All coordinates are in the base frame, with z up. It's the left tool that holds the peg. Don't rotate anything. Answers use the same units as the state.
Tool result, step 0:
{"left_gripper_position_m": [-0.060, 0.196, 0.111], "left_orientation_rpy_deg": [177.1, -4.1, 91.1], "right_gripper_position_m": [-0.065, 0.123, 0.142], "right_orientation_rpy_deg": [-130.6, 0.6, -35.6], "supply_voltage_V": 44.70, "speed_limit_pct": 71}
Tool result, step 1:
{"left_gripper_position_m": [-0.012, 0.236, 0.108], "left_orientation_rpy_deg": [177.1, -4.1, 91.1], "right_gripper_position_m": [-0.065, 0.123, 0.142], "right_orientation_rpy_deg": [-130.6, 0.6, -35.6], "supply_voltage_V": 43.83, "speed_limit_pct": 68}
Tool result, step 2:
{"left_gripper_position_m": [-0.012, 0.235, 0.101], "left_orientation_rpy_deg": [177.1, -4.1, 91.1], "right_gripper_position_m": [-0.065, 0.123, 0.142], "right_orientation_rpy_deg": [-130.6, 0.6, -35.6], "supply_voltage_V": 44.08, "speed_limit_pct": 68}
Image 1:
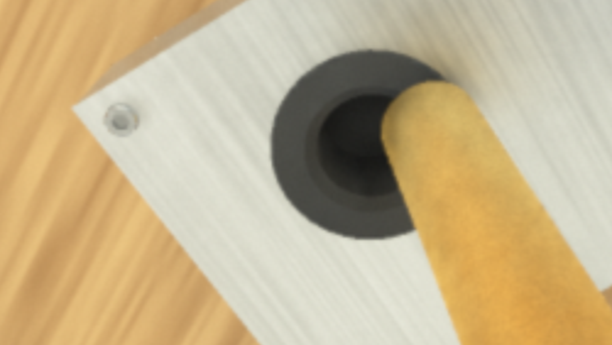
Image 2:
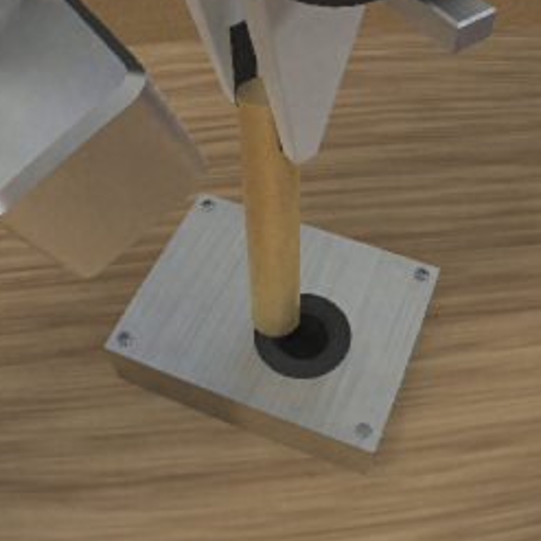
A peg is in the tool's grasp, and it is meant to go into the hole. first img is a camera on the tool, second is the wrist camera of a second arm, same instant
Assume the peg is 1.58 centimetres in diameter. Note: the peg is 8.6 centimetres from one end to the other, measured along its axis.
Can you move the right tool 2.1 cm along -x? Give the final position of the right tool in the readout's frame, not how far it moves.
[-0.086, 0.123, 0.142]
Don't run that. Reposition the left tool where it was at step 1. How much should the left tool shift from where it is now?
[0.000, 0.001, 0.007]
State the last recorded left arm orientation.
[177.1, -4.1, 91.1]
